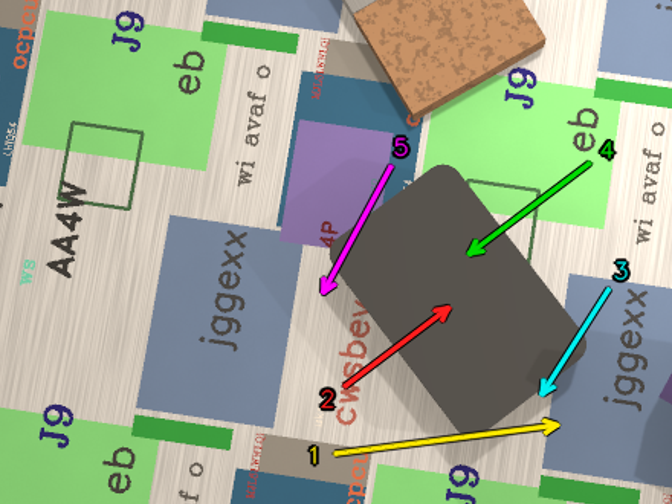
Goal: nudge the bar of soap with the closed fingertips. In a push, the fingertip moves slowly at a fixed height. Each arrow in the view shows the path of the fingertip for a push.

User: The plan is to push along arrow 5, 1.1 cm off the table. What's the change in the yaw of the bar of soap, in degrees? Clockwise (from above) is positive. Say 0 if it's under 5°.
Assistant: -20
